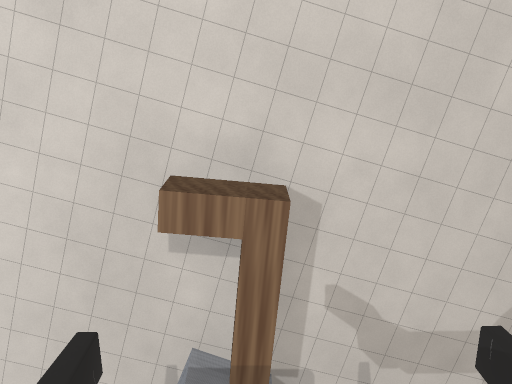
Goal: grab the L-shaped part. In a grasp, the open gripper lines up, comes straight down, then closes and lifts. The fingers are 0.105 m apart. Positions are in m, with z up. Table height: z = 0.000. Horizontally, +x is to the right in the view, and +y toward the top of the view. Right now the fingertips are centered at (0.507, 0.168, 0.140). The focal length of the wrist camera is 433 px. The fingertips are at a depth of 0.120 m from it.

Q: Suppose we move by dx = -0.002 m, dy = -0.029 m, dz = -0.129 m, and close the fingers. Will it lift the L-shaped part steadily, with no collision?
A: Yes

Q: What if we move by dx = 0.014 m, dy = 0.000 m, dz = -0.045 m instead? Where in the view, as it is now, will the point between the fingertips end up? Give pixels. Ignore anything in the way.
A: (316, 276)

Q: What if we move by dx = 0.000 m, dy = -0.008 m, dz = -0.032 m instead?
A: (281, 313)
